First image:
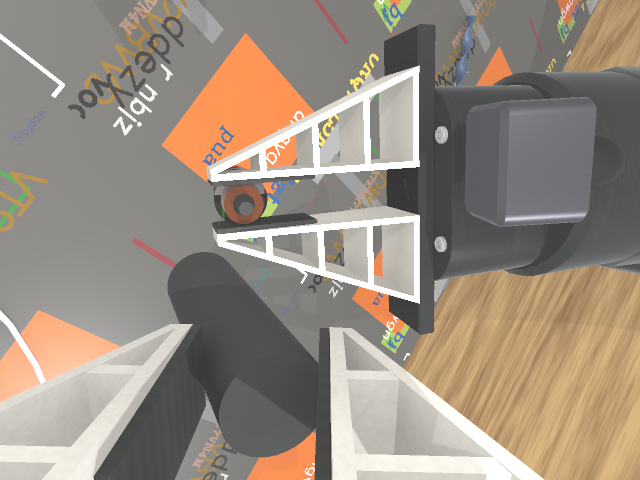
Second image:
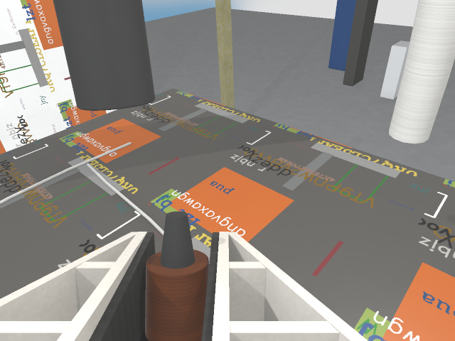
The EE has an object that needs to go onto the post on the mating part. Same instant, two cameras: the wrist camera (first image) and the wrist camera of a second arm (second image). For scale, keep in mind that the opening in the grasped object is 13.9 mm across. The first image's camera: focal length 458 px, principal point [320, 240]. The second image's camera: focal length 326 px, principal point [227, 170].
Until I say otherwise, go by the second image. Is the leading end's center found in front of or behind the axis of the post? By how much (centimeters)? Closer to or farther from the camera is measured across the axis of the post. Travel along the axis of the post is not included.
1.58 cm behind
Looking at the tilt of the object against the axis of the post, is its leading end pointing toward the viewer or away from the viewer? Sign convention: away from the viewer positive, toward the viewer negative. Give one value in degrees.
+10.6
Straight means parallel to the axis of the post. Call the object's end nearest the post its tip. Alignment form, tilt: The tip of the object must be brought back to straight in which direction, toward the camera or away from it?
The tip must be brought back 10.6° toward the camera.
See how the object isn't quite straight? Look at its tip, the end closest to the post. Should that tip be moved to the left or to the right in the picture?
Left
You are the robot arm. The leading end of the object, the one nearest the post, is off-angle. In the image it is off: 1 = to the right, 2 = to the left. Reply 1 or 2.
1
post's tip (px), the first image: [246, 208]
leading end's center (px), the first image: [202, 284]
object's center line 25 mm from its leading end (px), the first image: [228, 326]
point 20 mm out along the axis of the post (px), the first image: [251, 220]
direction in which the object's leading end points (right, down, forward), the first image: [-0.42, -0.23, 0.88]
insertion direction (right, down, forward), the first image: [-0.22, -0.20, 0.95]
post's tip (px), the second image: [176, 214]
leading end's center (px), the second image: [117, 103]
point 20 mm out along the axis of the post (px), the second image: [174, 102]
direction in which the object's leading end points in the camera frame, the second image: [0.06, 0.93, 0.37]
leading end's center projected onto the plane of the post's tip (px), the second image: [122, 196]
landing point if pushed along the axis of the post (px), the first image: [203, 262]
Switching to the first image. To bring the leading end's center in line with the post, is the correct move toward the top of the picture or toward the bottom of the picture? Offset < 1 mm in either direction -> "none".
up
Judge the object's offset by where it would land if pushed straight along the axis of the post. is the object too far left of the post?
yes
